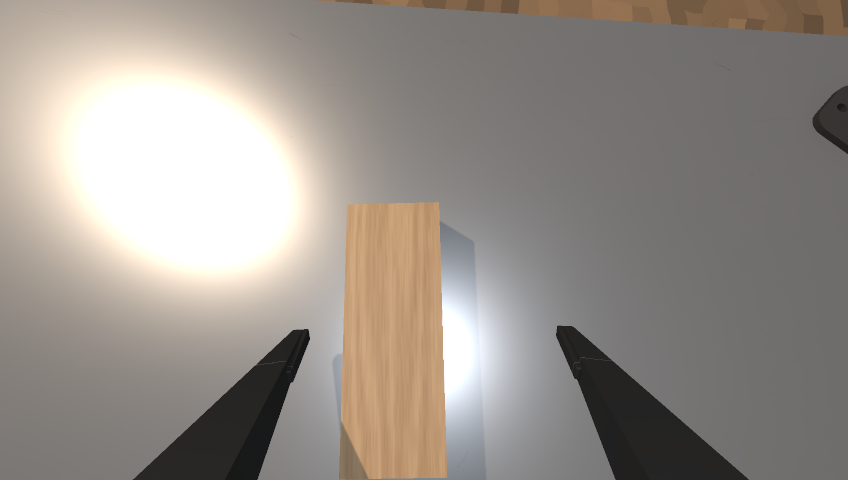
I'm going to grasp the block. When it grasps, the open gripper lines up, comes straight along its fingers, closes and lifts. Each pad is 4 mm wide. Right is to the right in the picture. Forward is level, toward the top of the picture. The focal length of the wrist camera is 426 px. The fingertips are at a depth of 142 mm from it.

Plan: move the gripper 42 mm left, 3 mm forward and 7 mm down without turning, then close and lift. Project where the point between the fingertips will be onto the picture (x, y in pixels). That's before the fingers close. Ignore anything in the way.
(312, 325)

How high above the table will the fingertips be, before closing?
9 mm

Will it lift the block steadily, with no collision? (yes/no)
no

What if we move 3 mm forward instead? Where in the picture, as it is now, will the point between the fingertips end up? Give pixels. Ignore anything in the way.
(432, 322)

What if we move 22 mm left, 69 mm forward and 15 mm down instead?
(377, 162)

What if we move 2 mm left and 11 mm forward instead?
(426, 297)
